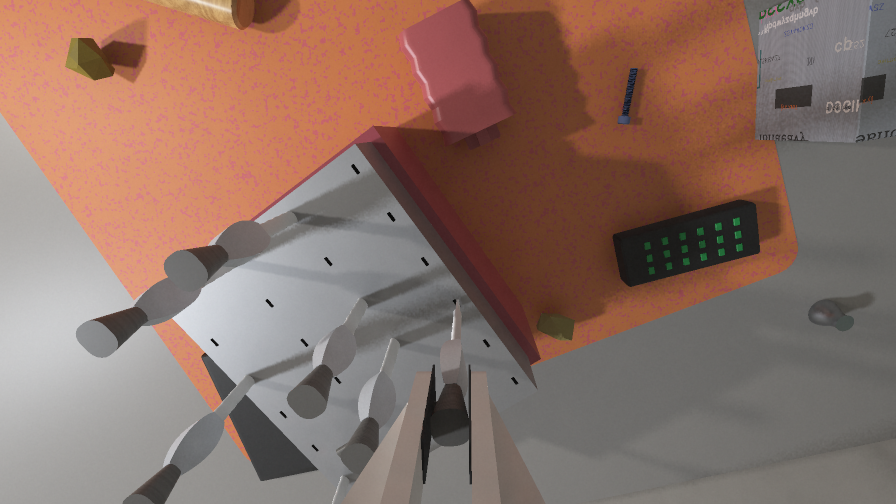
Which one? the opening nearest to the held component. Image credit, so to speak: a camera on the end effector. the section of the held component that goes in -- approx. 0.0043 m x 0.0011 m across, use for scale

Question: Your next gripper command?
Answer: Turn the held component 24° counterclockwise, as seen from its rear end. Move the held component 0.8 mm left and 0.8 mm away from the camera. Then slide it straight in.

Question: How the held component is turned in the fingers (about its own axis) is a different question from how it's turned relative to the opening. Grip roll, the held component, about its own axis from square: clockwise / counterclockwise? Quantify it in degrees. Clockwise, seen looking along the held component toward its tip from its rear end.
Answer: Unclear from this view: probably between 1° clockwise and 28° counterclockwise. I'd look again from closer, or from another side.
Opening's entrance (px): (456, 303)
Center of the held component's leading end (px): (458, 303)
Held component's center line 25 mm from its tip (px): (456, 325)
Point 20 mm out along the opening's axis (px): (456, 322)
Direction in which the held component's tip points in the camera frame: [0.04, -0.25, 0.97]
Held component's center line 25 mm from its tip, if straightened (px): (458, 327)
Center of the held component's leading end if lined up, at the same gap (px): (456, 304)
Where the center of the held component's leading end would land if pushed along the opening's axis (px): (458, 302)
